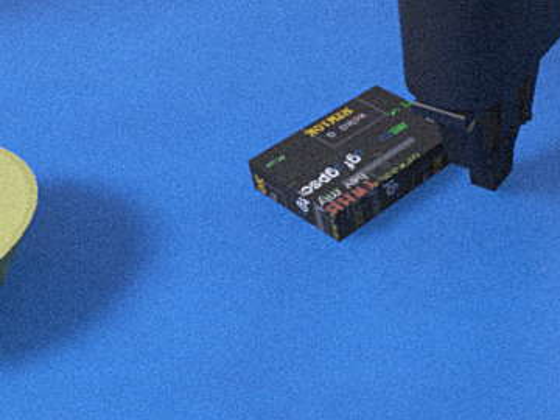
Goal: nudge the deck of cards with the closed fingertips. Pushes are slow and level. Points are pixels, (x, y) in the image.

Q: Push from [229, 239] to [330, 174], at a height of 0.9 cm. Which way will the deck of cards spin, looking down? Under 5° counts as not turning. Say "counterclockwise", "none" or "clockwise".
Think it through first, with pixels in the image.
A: In the image, it goes mostly right.
The center of mass is at [359, 157].
The push's line passes through the center of mass.
Pushing right, through the center of mass, slides it with almost no turn.
Answer: none
